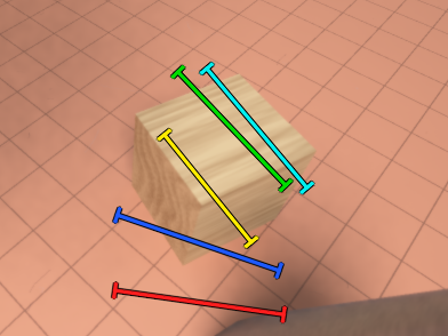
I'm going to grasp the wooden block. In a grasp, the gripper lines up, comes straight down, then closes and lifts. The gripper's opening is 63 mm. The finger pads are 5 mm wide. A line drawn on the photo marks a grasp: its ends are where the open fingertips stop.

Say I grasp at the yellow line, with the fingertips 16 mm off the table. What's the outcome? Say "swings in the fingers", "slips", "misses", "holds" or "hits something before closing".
holds
